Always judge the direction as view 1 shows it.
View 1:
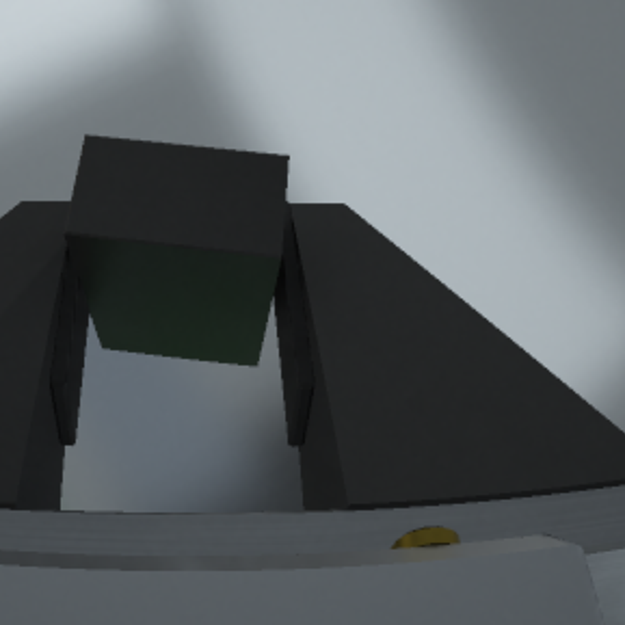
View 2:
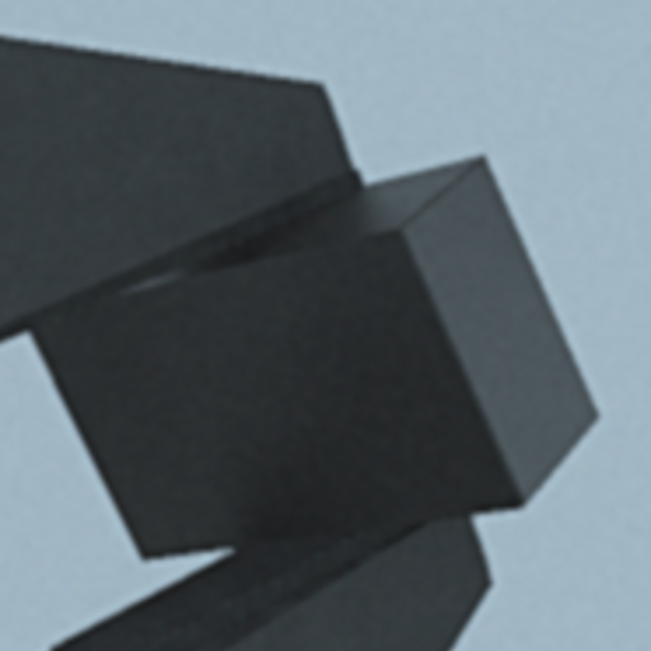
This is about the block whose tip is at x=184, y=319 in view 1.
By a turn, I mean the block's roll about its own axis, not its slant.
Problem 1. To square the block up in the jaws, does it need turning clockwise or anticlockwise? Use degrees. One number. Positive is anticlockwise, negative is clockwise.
7
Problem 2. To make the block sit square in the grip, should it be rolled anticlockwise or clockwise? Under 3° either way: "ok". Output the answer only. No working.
anticlockwise
